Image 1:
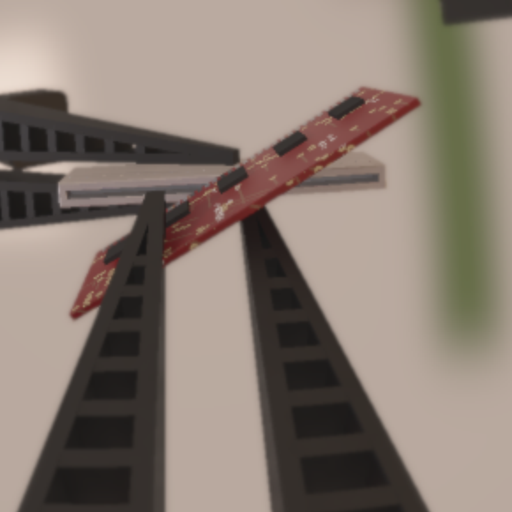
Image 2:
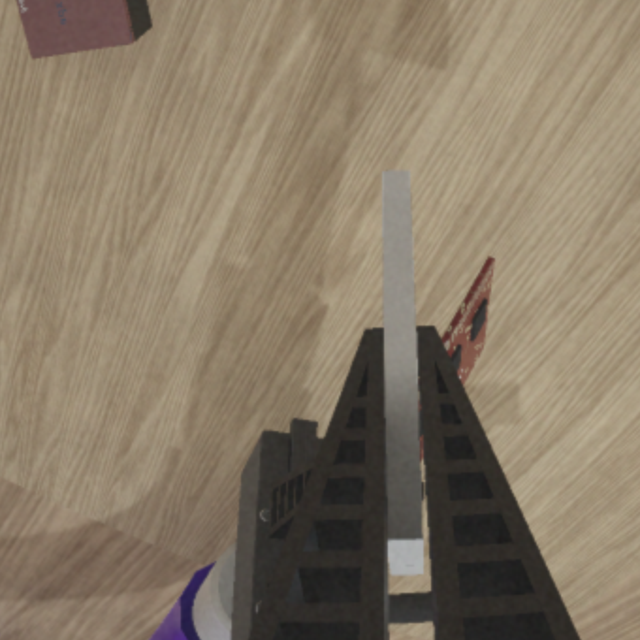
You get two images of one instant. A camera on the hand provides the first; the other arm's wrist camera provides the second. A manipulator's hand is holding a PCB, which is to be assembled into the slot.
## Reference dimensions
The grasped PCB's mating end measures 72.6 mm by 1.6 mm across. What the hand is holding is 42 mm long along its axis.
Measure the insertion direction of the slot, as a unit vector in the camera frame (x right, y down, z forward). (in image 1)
[0.00, -0.12, 0.99]

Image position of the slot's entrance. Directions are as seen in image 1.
(223, 187)

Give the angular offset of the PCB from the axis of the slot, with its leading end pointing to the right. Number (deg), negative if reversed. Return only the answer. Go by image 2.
0

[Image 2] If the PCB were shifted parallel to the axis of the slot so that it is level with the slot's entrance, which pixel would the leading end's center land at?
(418, 382)

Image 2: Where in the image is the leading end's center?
(418, 383)

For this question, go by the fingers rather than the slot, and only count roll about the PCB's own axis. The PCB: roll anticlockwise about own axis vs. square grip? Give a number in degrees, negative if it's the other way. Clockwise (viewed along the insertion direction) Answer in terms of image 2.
+29

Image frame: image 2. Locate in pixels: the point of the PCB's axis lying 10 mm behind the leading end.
(419, 404)

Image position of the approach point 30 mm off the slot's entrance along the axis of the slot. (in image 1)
(230, 216)

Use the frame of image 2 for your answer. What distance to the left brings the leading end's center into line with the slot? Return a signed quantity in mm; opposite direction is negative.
+3.2

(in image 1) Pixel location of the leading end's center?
(230, 173)

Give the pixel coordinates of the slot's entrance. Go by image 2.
(403, 390)

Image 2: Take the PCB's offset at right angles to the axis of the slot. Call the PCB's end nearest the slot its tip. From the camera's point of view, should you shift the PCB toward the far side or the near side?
The near side

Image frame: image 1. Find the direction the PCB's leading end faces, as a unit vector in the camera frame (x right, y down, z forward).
[-0.01, -0.12, 0.99]

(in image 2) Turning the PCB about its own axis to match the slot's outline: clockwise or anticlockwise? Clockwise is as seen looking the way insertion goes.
Clockwise

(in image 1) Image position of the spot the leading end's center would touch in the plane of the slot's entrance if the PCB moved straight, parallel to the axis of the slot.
(230, 173)

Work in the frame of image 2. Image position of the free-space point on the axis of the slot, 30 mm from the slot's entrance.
(406, 447)

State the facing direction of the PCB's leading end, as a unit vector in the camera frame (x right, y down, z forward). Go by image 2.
[-0.05, -0.57, -0.82]

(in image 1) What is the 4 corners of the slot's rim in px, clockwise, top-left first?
(71, 190), (373, 173), (374, 182), (71, 199)

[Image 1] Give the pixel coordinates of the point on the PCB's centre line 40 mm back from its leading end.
(243, 211)

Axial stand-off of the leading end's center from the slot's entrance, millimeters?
0.4 mm
